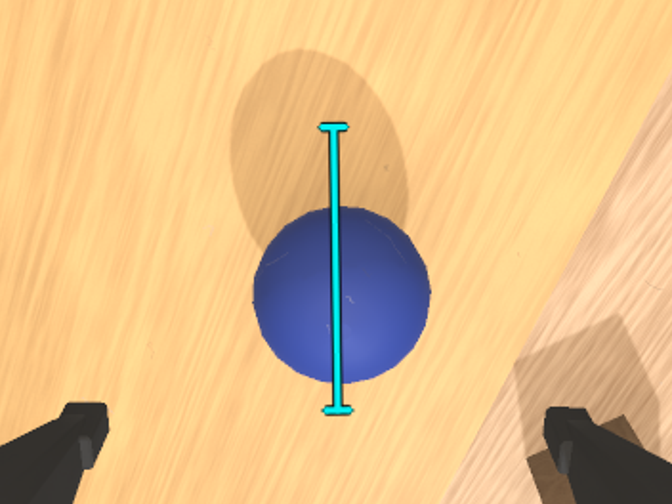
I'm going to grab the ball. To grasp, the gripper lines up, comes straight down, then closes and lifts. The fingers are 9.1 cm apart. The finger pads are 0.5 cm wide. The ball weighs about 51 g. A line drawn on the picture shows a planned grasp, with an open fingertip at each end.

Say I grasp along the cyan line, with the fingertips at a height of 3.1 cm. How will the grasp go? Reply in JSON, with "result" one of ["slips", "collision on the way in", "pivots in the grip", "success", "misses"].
{"result": "success"}
